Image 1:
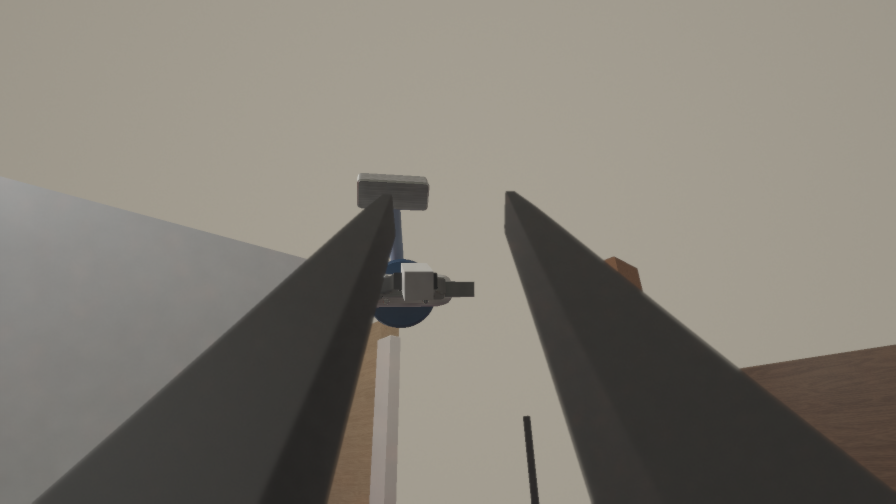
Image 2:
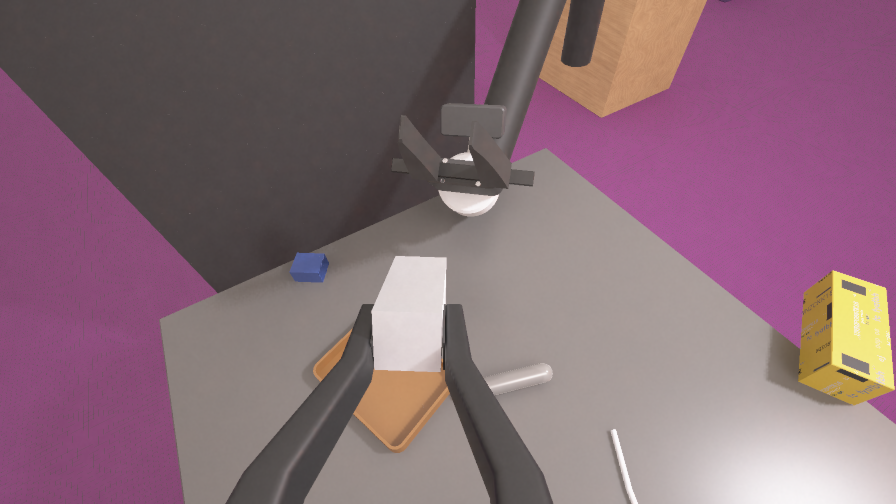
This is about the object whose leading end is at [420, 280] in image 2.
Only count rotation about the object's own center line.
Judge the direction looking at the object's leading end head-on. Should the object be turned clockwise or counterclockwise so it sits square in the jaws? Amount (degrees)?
2° clockwise
